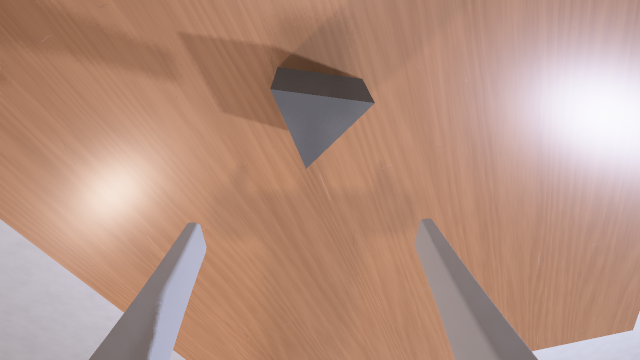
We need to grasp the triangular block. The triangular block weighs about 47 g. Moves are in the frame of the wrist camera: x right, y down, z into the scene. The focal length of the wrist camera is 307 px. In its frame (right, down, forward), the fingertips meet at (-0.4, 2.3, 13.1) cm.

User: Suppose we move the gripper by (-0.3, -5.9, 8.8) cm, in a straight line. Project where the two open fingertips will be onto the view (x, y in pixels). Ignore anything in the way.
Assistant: (245, 129) and (373, 128)

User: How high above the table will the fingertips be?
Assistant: -0.5 cm

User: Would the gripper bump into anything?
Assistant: Yes.

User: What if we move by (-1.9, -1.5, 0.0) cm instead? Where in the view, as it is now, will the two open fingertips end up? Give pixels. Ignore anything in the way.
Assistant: (159, 200) and (373, 197)

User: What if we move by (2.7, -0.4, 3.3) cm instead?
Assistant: (277, 216) and (447, 214)

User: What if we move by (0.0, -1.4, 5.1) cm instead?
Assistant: (236, 195) and (390, 193)

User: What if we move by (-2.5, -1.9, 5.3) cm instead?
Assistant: (195, 188) and (347, 186)

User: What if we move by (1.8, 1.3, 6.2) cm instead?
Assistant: (269, 239) and (413, 236)

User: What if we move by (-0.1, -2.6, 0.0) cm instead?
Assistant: (200, 173) and (414, 171)

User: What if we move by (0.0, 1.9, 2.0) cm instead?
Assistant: (218, 266) and (404, 263)
